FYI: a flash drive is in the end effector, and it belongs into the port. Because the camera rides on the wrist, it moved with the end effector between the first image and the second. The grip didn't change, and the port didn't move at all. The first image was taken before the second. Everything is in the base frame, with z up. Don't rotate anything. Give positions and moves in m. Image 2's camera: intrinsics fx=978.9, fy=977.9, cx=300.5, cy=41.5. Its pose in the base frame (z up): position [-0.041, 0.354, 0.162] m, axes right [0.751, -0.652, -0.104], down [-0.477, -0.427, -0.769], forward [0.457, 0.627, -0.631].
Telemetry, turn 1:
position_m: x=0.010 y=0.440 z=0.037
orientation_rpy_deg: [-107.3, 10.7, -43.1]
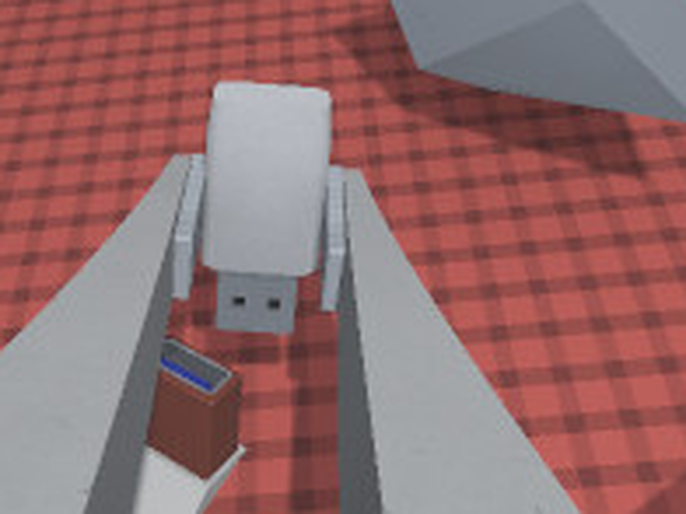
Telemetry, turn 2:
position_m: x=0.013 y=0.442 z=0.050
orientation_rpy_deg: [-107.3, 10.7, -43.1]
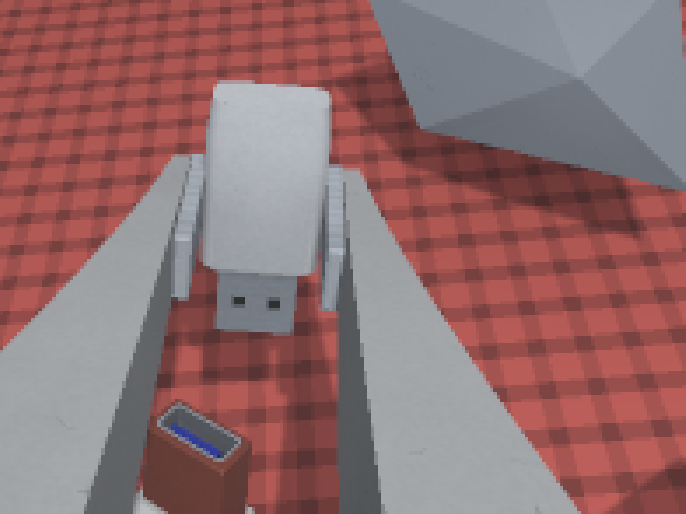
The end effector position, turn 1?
x=0.010 y=0.440 z=0.037
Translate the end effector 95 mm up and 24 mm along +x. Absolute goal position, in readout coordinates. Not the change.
x=0.037 y=0.442 z=0.145
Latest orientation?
[-107.3, 10.7, -43.1]
